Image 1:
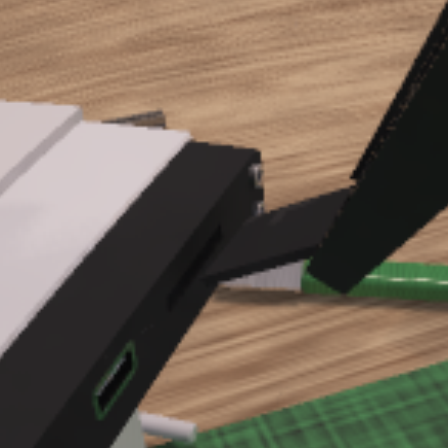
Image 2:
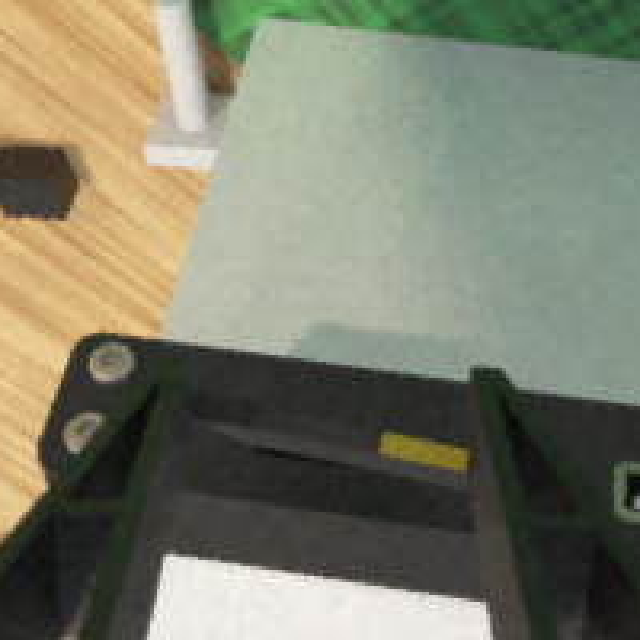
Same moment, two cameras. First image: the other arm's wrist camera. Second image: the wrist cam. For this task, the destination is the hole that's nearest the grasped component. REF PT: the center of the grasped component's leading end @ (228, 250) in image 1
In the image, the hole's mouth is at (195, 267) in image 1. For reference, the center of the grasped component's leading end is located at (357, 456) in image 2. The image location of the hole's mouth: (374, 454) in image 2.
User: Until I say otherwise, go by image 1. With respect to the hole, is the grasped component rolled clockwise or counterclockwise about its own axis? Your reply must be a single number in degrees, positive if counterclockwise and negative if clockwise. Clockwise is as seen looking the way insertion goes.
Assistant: -5

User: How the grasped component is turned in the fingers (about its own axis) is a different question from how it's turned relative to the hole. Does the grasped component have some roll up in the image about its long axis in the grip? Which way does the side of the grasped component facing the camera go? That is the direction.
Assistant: yes

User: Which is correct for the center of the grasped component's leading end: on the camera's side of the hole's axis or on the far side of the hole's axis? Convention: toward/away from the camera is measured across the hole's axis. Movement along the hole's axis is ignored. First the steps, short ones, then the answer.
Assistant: Image 1: leading end at (228, 250), hole at (195, 267)
Image 2: leading end at (357, 456), hole at (374, 454)
Let g be the gap along the axis, d the offset away from image 1's camera, and s the offset downward in image 1
s ≈ -4.2 mm
In image 1 it looks 5.4 mm out along the axis: 0.93 g + 0.38 d + 0.01 s = 5.4
In image 2 it looks -1.8 mm across the axis (right is positive): -0.73 d + 0.68 s = -1.8
Solving: g = 6.4 mm, d = -1.4 mm
Answer: camera's side

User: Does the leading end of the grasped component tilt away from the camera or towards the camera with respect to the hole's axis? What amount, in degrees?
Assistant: away, 15°
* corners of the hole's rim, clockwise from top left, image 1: (220, 222), (222, 239), (168, 315), (166, 298)
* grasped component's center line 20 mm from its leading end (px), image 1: (318, 223)
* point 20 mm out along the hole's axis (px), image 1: (293, 286)
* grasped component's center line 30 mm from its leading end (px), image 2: (323, 432)
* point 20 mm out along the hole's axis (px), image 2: (381, 351)
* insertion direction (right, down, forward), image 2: [-0.02, 0.65, 0.76]
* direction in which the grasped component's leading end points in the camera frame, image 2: [0.10, 0.25, 0.96]
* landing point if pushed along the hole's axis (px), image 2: (356, 486)
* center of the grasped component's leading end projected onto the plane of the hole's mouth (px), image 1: (196, 245)

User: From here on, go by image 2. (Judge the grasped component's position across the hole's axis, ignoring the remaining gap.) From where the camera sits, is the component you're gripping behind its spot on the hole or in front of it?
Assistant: In front

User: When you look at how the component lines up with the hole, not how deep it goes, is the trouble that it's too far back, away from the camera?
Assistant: No

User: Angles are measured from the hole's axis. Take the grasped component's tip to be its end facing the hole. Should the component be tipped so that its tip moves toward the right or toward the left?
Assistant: Its tip should move toward the left.

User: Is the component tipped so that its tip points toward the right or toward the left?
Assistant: Its tip points toward the right.
